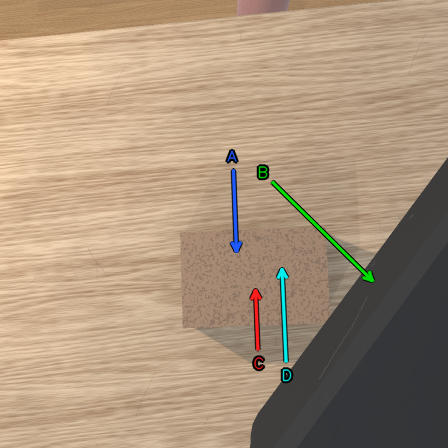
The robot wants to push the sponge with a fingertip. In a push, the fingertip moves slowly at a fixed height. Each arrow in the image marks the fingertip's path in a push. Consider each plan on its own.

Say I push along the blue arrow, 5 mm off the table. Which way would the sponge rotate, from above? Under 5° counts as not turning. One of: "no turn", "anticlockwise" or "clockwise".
anticlockwise

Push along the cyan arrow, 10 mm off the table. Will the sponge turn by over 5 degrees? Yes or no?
Yes
